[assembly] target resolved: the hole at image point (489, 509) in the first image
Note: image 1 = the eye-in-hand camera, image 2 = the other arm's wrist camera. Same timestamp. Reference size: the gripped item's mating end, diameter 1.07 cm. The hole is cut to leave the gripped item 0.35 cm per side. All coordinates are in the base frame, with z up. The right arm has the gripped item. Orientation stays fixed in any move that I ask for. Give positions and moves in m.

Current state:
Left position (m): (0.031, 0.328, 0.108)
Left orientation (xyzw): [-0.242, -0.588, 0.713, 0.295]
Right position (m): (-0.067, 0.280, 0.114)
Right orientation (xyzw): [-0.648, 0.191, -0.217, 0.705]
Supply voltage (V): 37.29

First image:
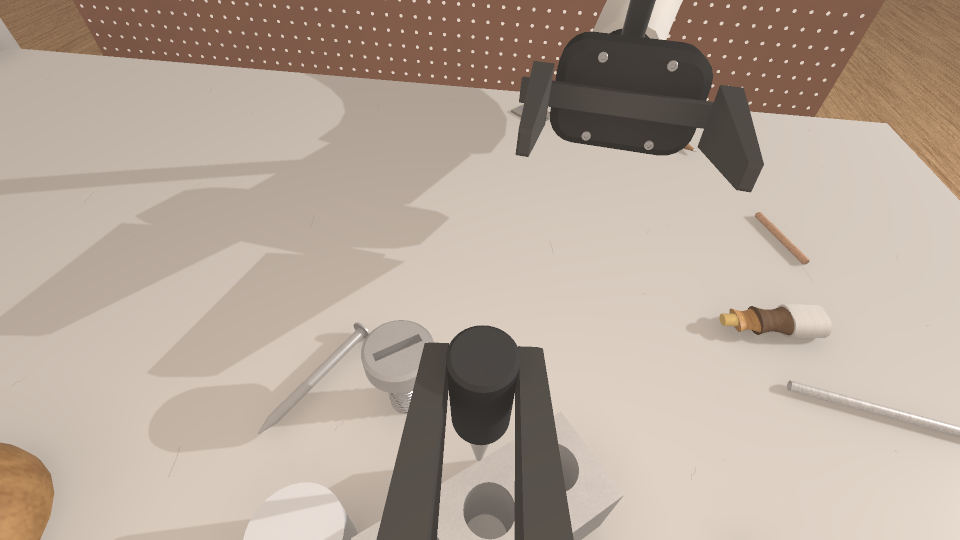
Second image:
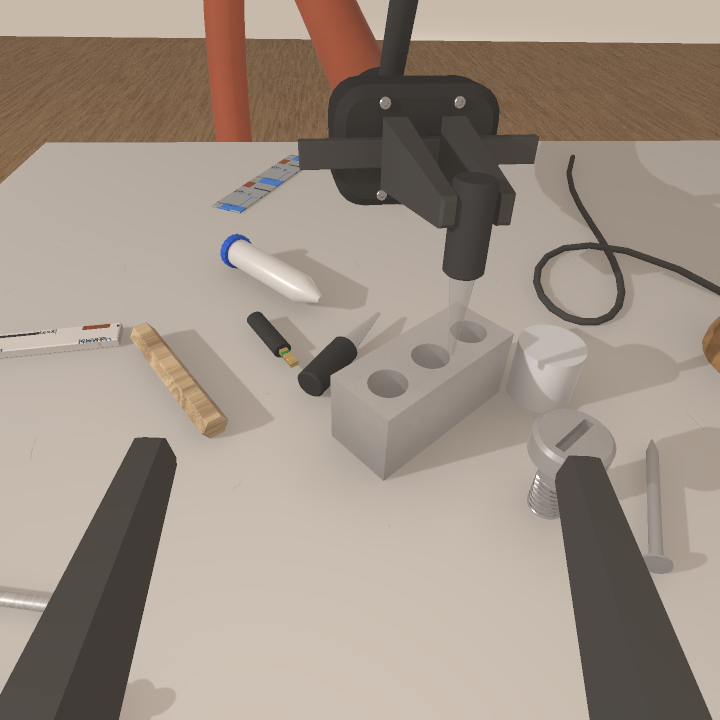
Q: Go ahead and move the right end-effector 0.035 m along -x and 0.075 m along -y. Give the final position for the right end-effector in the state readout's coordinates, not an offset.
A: (-0.102, 0.205, 0.114)
